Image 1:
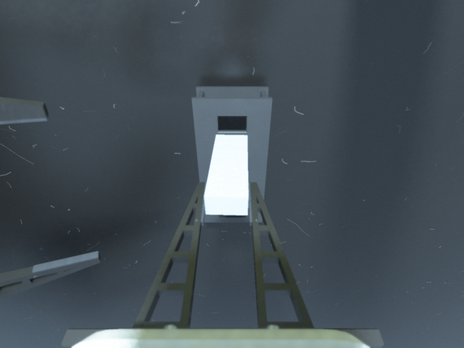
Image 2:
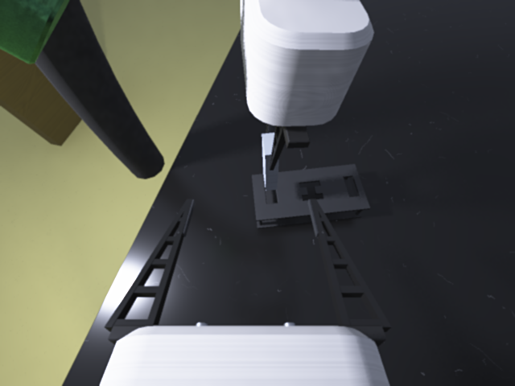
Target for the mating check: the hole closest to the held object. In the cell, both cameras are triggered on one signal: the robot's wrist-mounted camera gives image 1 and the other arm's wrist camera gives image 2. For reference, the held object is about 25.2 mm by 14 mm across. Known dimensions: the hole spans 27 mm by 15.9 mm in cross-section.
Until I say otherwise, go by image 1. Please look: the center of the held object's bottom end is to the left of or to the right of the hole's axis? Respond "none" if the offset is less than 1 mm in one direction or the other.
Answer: none
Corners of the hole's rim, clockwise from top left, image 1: (217, 116), (246, 116), (246, 132), (218, 132)
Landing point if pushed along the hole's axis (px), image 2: (270, 194)

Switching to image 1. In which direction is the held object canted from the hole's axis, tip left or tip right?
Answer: Right

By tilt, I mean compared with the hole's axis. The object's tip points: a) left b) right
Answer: b
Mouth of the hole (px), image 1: (232, 124)
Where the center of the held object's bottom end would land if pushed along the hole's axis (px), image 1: (232, 122)
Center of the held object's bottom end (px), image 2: (270, 181)
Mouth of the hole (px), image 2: (271, 194)
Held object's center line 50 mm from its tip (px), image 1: (228, 178)
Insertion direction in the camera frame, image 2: [0.05, 0.45, 0.89]
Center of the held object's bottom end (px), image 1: (231, 142)
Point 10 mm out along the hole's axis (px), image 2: (271, 191)
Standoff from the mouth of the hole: 38.9 mm

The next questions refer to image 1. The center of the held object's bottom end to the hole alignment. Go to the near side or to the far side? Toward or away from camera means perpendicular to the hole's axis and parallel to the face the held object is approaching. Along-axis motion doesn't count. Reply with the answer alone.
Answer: Far side

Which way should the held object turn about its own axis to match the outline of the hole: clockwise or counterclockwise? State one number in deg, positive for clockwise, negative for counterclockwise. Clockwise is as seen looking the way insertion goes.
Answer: 0
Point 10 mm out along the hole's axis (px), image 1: (232, 129)
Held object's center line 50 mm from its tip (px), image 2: (270, 159)
